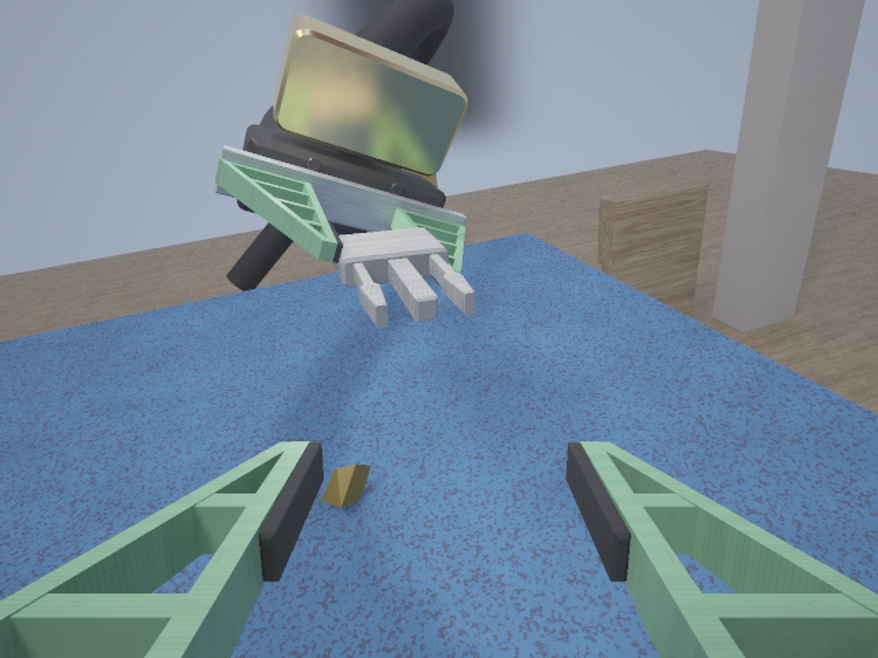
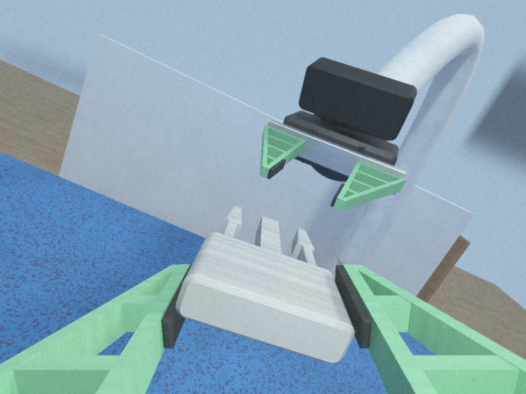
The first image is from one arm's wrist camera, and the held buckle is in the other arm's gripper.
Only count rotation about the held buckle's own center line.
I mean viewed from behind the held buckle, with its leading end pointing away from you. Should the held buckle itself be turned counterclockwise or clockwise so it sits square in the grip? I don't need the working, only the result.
counterclockwise

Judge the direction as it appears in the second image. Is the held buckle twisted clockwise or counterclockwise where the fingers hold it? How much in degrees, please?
clockwise, 20°

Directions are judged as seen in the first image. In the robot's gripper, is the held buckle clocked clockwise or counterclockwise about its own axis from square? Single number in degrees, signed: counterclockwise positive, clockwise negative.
20

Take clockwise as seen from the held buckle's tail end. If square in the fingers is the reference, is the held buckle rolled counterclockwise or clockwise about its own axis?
clockwise
